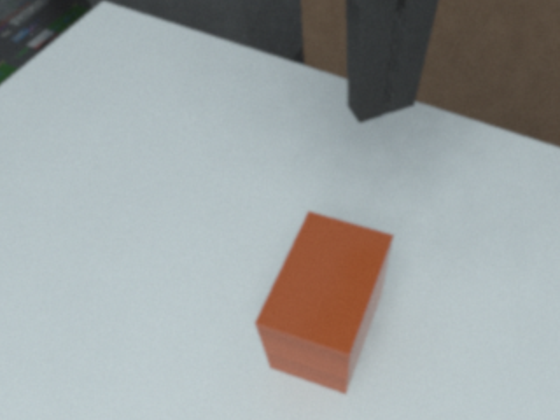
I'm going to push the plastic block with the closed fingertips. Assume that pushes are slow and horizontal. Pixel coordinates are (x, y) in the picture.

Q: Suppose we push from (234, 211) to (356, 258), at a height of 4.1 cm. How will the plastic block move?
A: It slides, and turns clockwise by about 45° (seen from above).

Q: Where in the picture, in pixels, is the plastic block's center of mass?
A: (327, 305)

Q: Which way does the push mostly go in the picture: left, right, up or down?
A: right
